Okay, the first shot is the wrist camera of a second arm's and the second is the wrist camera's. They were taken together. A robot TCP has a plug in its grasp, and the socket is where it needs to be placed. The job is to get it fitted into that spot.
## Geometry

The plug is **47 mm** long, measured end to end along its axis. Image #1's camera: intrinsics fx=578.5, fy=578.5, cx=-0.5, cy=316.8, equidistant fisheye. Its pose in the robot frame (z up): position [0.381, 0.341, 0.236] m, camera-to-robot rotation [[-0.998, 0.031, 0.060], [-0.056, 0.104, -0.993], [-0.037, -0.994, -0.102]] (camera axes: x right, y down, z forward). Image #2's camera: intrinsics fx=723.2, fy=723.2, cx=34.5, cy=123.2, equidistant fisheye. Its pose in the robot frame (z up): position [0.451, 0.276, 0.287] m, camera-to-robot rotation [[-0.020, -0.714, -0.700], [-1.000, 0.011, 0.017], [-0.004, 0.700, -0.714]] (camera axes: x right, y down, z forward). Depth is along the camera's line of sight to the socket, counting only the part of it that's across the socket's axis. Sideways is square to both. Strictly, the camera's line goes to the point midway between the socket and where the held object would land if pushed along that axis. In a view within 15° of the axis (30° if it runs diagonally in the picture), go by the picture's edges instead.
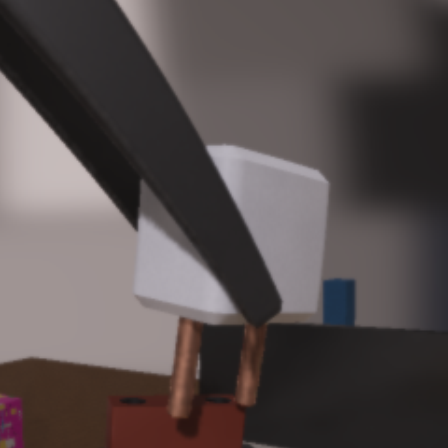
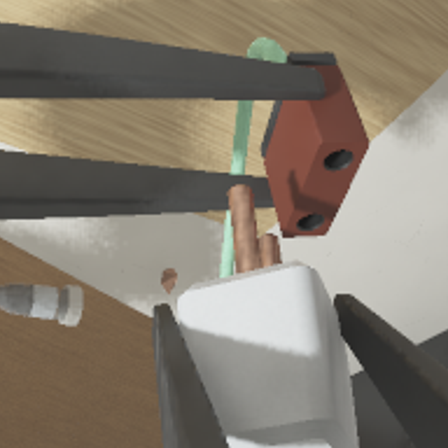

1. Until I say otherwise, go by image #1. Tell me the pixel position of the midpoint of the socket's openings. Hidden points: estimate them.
[176, 400]
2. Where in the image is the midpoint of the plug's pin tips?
[213, 409]
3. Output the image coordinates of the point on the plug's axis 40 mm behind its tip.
[237, 198]
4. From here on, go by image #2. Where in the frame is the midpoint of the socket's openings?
[323, 193]
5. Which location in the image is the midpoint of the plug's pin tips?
[254, 215]
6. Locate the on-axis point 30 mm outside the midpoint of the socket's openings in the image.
[363, 335]
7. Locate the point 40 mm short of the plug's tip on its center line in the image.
[275, 422]
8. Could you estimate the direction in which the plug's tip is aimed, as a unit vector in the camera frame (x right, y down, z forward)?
[0.06, -0.77, 0.63]
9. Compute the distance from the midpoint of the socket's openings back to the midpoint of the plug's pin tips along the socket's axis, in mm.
1.5 mm
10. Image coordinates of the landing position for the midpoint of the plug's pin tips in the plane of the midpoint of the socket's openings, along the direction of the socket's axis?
[253, 208]
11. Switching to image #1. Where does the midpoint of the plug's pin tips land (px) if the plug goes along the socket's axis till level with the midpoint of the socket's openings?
[212, 416]
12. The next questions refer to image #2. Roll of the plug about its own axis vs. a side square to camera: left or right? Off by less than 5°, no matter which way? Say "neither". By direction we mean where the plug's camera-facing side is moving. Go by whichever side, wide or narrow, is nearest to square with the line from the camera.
Left
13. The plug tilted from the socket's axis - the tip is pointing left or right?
Right
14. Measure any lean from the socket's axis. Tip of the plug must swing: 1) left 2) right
1
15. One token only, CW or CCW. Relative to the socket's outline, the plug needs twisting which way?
CW
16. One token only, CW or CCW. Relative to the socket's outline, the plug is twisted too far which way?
CCW
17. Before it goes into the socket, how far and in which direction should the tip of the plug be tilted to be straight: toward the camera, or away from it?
2° away from the camera
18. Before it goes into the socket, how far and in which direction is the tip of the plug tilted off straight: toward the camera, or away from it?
2° toward the camera
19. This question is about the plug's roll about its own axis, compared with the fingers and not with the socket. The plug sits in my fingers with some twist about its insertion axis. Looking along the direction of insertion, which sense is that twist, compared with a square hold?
Counterclockwise
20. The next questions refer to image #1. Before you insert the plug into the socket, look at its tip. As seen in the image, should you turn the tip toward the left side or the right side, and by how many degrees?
The right side, 4 degrees
